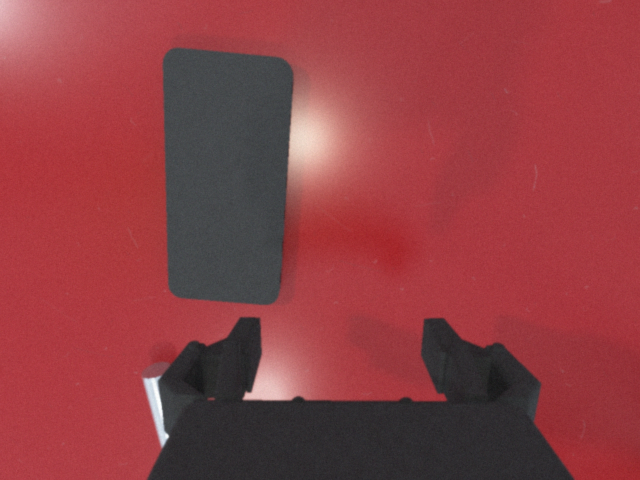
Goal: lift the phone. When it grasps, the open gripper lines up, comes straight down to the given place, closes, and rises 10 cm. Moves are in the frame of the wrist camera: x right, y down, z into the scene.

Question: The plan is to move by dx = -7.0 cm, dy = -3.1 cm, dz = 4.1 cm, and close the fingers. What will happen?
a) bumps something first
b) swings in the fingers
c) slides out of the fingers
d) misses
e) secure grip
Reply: e

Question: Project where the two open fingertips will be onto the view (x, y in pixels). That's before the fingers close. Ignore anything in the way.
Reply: (154, 265) and (285, 266)

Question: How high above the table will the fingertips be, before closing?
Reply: 0.4 cm

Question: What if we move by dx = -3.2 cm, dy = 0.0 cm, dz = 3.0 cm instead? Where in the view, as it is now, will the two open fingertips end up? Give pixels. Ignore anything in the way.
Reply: (212, 322) and (350, 323)
